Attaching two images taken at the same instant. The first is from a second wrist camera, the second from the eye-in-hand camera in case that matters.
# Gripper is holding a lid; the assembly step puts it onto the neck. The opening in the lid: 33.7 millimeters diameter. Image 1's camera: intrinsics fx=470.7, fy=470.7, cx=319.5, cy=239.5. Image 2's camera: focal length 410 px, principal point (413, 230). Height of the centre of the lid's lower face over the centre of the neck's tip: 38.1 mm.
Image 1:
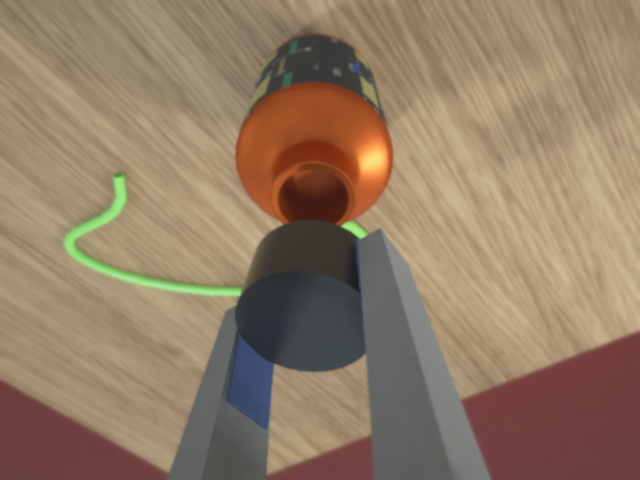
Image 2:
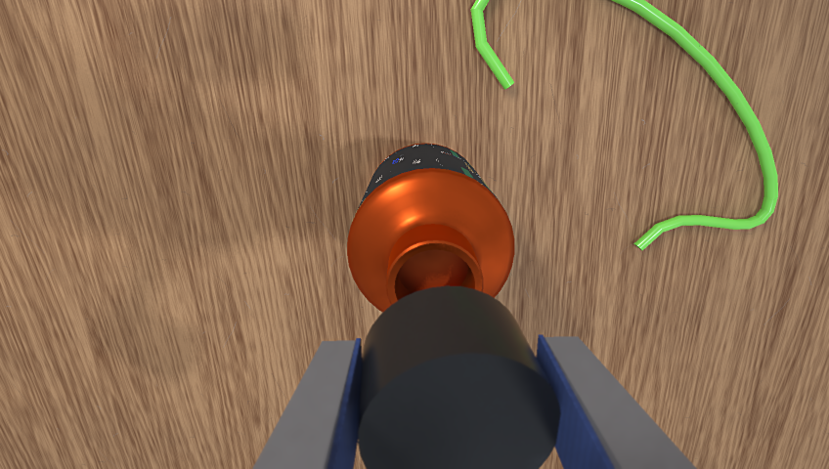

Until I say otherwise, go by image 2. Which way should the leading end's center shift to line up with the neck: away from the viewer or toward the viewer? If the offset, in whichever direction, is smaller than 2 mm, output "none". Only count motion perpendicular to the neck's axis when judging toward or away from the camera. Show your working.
Image 2: leading end at (443, 355), neck at (434, 287)
Image 1: leading end at (314, 271), neck at (313, 201)
Let g be the gap along the axis, d the offset away from image 2's camera, and s the offset to the right in image 2
s ≈ 0.1 mm
In image 2 it looks 15.9 mm out along the axis: 0.45 g + 0.89 d = 15.9
In image 1 it looks 21.1 mm out along the axis: 0.53 g - 0.63 d + 0.57 s = 21.1
Solving: g = 38.1 mm, d = -1.4 mm
Answer: none
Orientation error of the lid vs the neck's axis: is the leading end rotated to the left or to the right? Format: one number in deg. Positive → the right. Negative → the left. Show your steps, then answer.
Leading end at (443, 355)
20 mm back along its center line: (458, 425)
If it were straight, that would be at (450, 420)
The difference has a component of 7.4 px to the right
At about 5.33 px/mm, that's 7.4 / 5.33 = 1.4 mm
Its tail end leans asin(1.4 / 20) = 4° that way, so its leading end points to the left
Answer: -4
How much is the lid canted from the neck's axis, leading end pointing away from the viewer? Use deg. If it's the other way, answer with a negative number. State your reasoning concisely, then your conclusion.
Leading end at (443, 355)
20 mm back along its center line: (458, 425)
If it were straight, that would be at (450, 420)
The difference has a component of 5.8 px away from the viewer
At about 4.22 px/mm, that's 5.8 / 4.22 = 1.4 mm
Its tail end leans asin(1.4 / 20) = 4° that way, so its leading end points toward the viewer
Answer: -4
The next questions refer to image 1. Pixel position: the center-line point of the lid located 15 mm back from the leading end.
(308, 306)
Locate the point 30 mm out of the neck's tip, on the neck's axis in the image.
(311, 251)
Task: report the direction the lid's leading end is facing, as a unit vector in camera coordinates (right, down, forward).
[0.10, -0.59, 0.80]
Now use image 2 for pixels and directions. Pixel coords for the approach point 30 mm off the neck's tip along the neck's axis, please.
(441, 341)
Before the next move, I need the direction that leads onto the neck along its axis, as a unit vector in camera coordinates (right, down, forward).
[0.00, -0.32, 0.95]
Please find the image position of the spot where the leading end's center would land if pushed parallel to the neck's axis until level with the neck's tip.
(434, 282)
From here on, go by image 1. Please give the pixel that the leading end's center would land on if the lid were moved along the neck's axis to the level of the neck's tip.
(315, 204)
